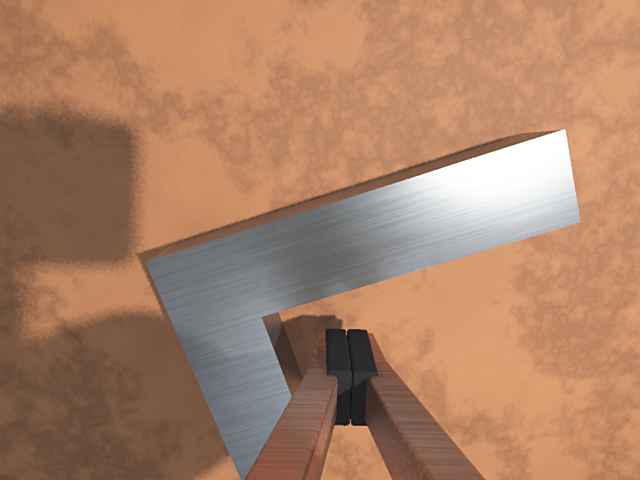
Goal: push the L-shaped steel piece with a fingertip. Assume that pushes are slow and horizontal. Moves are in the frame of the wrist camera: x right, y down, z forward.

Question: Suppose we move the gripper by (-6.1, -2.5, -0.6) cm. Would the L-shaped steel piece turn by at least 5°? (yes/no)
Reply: yes
